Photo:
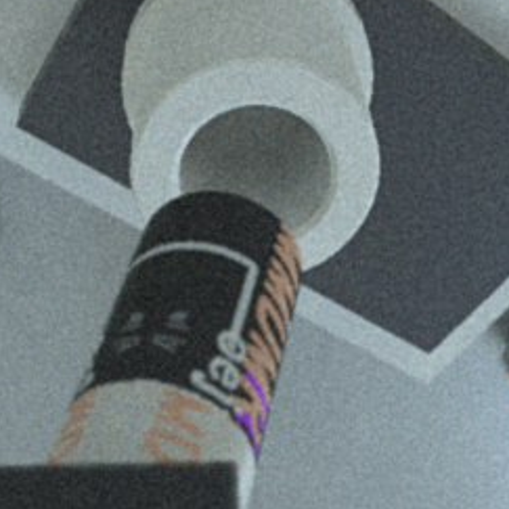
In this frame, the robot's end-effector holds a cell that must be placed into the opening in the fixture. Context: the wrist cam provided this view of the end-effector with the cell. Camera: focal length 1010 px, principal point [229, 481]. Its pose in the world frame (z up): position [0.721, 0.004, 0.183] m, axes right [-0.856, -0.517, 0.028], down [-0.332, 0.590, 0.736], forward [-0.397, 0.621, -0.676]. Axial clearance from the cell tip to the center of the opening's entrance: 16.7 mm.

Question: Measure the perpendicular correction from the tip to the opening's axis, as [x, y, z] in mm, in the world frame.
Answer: [-3.9, -2.1, 0.0]
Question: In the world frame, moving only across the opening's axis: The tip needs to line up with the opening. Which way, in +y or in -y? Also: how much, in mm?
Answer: -y, 2.1 mm
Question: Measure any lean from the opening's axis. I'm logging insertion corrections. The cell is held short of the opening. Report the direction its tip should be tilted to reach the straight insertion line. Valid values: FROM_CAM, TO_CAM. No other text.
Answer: FROM_CAM
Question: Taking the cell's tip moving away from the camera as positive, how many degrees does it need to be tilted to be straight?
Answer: 2°
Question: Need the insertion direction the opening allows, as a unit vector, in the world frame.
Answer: [0.00, 0.00, -1.00]
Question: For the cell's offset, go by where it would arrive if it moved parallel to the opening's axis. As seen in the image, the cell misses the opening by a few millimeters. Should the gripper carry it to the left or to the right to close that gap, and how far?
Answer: To the right, 4.4 mm
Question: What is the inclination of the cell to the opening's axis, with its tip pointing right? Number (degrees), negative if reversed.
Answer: 13
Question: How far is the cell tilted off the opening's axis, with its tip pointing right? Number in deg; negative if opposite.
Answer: 13
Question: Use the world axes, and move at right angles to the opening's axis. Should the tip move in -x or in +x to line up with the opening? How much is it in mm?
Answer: -x, 3.9 mm
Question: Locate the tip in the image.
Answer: [221, 260]
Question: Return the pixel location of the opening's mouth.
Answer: [255, 180]
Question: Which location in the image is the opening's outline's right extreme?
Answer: [331, 175]
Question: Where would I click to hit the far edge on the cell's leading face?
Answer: [227, 324]
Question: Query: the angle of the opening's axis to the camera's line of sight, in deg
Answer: 31°
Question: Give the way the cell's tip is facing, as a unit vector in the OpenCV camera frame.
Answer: [0.20, -0.75, 0.63]
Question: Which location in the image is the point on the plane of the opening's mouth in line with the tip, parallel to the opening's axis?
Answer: [218, 179]
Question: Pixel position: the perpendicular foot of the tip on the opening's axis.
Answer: [261, 261]
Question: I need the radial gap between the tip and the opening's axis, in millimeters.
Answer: 4.4 mm
